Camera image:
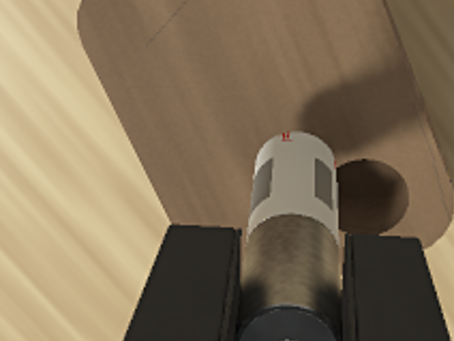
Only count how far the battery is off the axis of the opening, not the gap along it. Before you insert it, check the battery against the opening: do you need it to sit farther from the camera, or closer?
Farther
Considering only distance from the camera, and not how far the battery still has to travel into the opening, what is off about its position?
It is too close to the camera
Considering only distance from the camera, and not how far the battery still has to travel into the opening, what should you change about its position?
Move it farther from the camera
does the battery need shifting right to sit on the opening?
yes
